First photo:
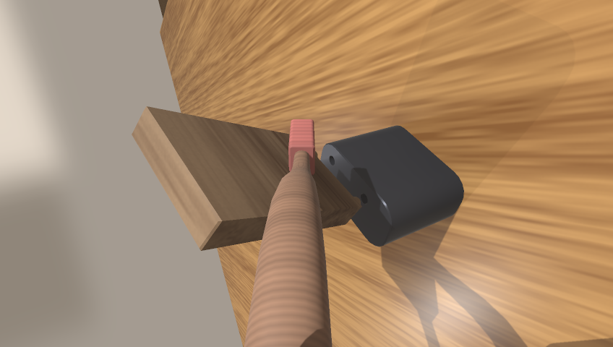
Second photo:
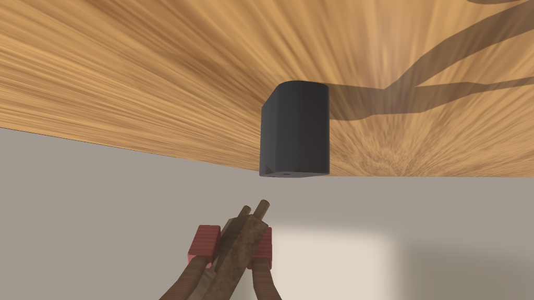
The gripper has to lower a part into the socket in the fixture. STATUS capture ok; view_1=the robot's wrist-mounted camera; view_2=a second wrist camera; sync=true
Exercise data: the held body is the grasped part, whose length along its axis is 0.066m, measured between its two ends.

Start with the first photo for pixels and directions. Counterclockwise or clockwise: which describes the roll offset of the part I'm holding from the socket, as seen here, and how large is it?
Clockwise, 5°.
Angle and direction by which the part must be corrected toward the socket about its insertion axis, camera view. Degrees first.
5° counterclockwise
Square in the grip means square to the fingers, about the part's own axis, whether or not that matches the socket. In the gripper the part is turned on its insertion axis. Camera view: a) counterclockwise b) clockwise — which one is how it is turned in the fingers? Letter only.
b
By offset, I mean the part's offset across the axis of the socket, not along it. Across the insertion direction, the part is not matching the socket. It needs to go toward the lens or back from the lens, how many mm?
Back from the lens, 14.9 mm.
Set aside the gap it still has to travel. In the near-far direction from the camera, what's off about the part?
It's too near the camera.
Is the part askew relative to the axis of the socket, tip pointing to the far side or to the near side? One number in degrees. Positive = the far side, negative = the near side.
32
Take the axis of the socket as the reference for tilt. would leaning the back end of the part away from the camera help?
yes
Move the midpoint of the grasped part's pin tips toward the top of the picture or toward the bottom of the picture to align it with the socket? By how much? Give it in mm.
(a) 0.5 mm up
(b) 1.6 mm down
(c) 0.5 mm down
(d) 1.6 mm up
b
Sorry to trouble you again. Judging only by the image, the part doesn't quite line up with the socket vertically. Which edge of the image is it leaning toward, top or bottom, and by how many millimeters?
Top, 1.6 mm
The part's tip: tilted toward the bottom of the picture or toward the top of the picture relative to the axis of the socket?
Down
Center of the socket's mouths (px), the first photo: (347, 178)
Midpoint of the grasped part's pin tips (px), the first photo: (334, 178)
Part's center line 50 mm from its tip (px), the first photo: (228, 174)
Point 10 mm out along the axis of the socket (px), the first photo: (326, 185)
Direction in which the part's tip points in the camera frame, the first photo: [0.57, 0.03, 0.82]
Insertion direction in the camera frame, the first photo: [0.87, -0.26, 0.42]
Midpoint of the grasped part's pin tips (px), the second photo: (256, 204)
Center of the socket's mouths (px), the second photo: (279, 175)
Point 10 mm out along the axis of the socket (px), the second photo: (278, 195)
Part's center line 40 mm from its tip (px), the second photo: (204, 294)
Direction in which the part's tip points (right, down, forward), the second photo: [0.48, -0.76, 0.44]
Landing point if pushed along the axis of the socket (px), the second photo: (257, 173)
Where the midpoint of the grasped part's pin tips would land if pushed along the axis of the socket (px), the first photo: (365, 168)
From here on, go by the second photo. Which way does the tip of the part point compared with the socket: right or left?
Right
